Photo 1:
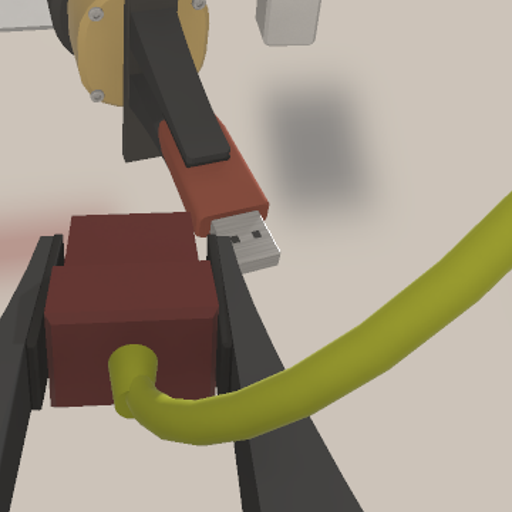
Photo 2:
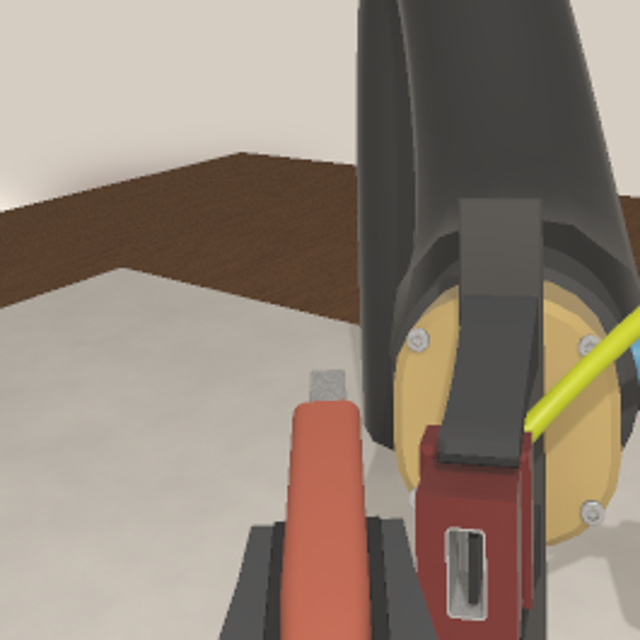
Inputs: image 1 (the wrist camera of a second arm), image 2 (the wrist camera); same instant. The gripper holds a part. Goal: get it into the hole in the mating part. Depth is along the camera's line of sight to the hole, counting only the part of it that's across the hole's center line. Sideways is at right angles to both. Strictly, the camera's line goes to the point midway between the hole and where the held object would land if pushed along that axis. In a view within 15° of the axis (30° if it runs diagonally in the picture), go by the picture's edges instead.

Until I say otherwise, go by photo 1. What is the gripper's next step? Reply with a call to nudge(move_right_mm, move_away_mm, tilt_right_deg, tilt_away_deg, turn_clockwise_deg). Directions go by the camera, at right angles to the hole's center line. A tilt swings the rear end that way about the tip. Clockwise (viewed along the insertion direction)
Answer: nudge(-24.0, -20.5, 11, 16, 0)
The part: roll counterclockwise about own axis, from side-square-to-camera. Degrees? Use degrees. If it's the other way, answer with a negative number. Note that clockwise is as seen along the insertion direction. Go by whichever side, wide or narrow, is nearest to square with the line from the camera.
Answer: 23
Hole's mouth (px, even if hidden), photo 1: (131, 246)
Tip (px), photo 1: (255, 265)
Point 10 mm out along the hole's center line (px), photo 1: (131, 211)
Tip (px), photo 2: (329, 409)
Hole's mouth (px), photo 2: (466, 574)
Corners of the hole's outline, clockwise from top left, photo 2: (448, 529), (483, 532), (484, 618), (449, 614)
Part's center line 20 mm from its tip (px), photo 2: (329, 512)
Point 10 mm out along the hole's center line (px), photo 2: (458, 614)
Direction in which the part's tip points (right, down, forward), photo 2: [-0.02, -0.27, 0.96]
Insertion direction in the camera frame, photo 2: [0.22, -0.04, 0.97]
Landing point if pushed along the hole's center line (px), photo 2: (350, 380)
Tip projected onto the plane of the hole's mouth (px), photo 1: (269, 310)
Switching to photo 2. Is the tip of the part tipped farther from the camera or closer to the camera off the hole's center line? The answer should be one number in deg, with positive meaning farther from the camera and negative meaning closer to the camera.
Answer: -8
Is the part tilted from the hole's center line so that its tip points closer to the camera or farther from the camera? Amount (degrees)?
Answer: 8° closer
